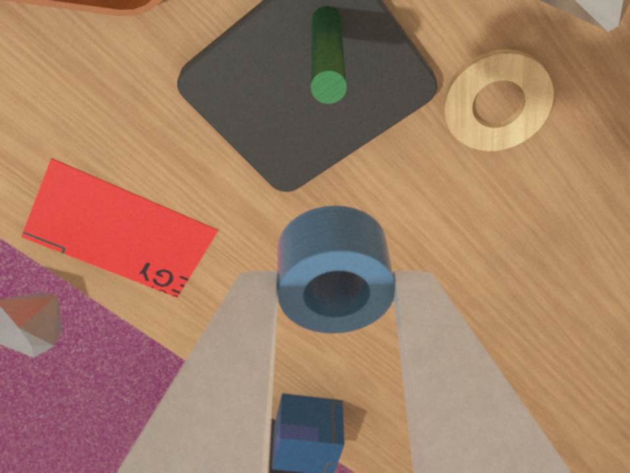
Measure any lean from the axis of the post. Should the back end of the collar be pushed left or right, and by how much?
Left, 3°

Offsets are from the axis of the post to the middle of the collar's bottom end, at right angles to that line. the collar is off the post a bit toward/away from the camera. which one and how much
away, 2.1 mm

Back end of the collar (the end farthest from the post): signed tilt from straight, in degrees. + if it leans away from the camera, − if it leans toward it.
3°

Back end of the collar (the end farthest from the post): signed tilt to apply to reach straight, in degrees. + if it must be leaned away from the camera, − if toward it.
-3°
